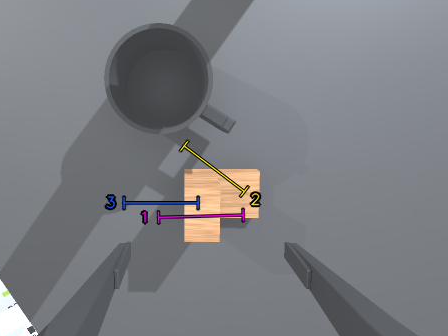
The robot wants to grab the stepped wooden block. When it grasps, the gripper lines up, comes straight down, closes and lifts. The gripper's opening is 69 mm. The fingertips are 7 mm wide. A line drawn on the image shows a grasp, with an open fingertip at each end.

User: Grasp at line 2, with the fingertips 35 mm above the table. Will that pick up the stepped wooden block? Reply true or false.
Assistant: false
